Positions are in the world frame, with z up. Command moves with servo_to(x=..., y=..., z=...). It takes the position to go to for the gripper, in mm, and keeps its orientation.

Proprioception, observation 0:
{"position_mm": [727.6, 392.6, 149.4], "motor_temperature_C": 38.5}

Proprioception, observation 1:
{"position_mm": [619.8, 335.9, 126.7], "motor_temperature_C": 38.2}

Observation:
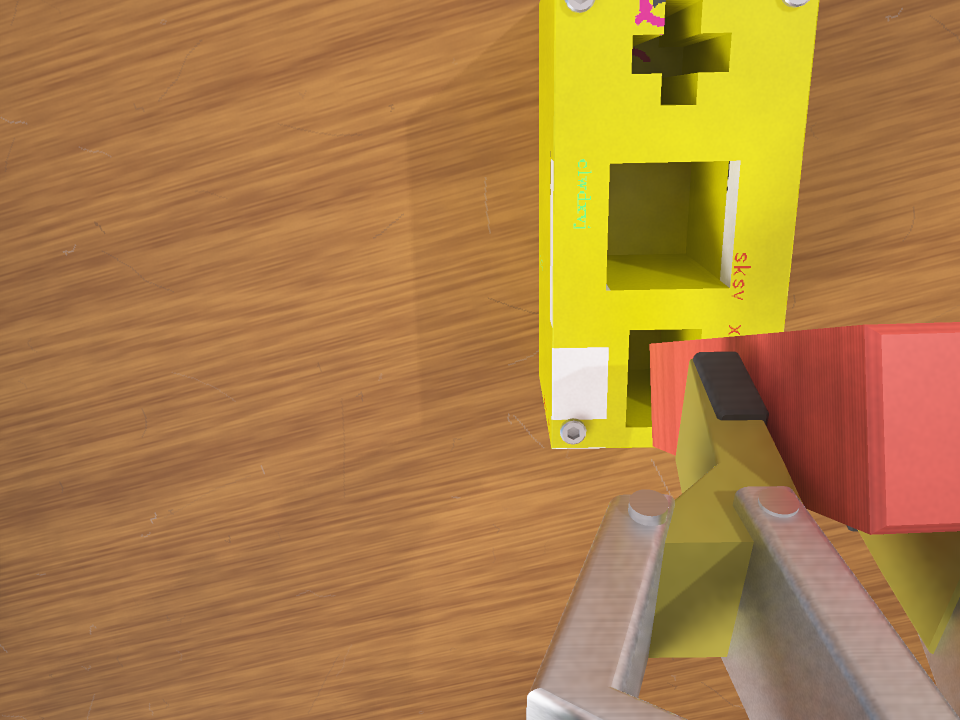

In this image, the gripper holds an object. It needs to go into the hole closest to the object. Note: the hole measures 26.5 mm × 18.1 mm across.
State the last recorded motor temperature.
38.2 C

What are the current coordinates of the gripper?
[619.8, 335.9, 126.7]

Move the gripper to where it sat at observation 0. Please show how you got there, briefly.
Now at [619.8, 335.9, 126.7]
Move by [107.8, 56.7, 22.7]
x: 619.8 + 107.8 = 727.6
y: 335.9 + 56.7 = 392.6
z: 126.7 + 22.7 = 149.4
Answer: servo_to(x=727.6, y=392.6, z=149.4)

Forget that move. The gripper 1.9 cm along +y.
servo_to(x=619.8, y=354.9, z=126.7)
